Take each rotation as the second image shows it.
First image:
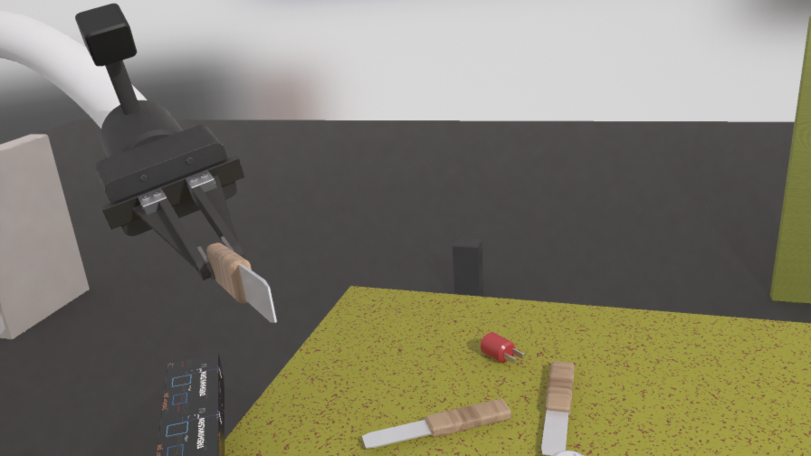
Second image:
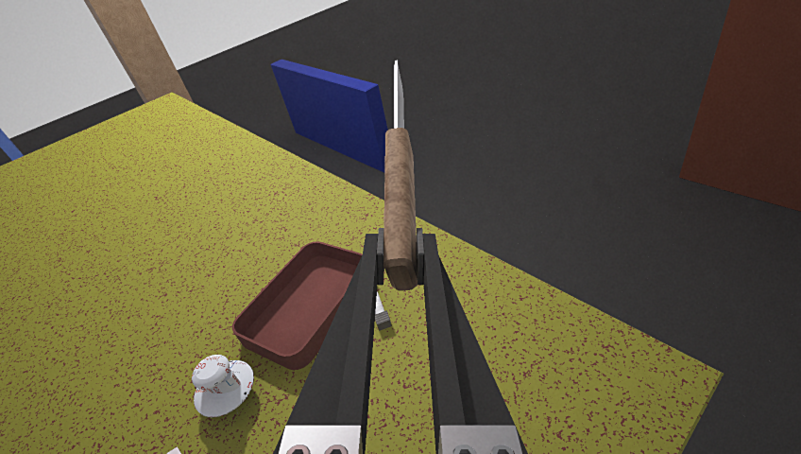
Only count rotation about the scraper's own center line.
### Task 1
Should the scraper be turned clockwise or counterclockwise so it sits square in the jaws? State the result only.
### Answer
Clockwise
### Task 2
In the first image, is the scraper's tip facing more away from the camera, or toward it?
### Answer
Toward
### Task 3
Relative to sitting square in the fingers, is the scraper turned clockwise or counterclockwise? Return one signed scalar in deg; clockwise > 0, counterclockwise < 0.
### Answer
-10.3
